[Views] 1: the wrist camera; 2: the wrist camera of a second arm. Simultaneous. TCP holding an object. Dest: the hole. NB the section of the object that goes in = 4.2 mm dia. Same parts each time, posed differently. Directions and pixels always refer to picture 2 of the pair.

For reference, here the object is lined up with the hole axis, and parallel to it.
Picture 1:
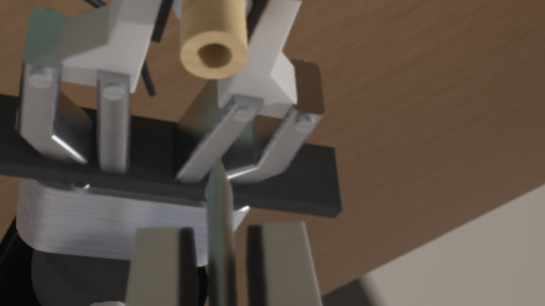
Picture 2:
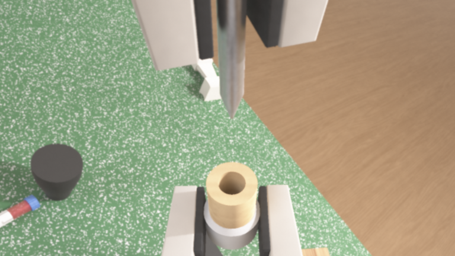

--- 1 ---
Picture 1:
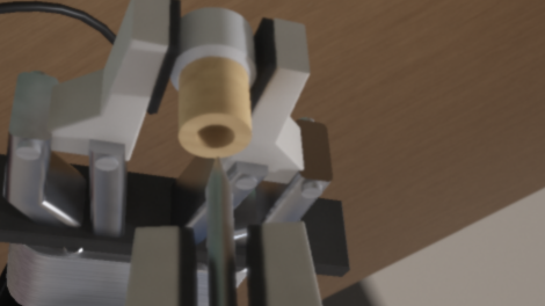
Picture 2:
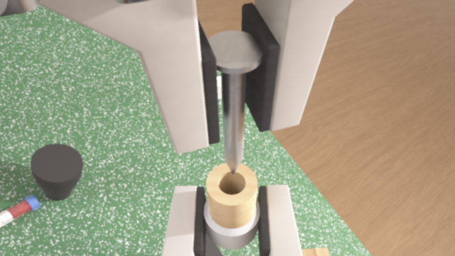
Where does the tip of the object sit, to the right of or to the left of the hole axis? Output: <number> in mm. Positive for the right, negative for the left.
0

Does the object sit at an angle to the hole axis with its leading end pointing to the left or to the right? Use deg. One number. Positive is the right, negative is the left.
0

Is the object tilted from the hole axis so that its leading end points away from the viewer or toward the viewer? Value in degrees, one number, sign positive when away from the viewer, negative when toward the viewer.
0
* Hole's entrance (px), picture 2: (231, 182)
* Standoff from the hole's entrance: 4 mm

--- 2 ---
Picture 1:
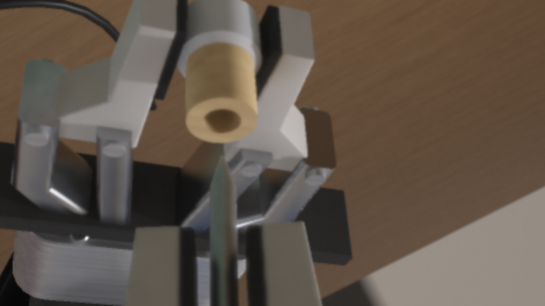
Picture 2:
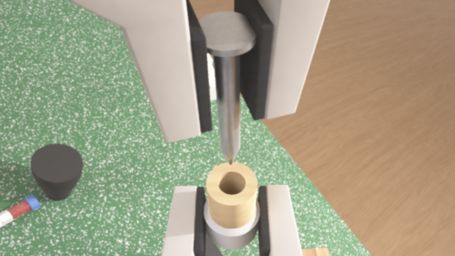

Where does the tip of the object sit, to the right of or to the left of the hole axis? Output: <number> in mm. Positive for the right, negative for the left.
0

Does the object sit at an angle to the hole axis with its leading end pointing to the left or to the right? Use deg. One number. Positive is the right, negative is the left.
1

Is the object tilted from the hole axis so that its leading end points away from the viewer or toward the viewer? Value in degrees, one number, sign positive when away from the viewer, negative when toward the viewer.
1
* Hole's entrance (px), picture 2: (231, 182)
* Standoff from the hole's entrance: 8 mm

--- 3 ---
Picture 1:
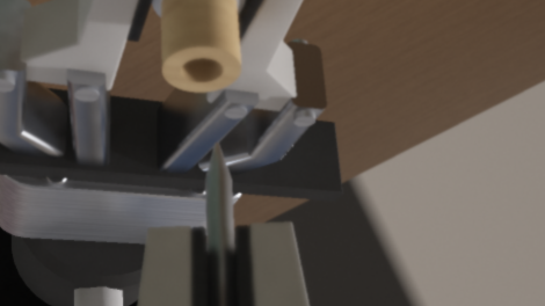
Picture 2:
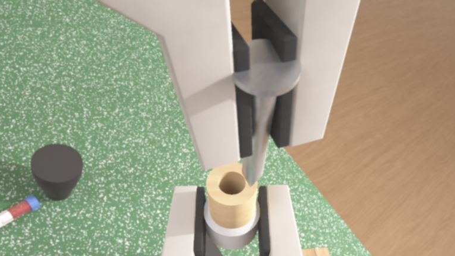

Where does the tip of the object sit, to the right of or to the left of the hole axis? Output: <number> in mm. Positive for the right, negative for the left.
4

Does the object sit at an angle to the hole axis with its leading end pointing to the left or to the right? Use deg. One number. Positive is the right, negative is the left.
-1

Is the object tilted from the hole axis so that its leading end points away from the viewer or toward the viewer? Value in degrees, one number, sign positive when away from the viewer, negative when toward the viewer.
5
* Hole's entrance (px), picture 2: (231, 182)
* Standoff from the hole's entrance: 9 mm
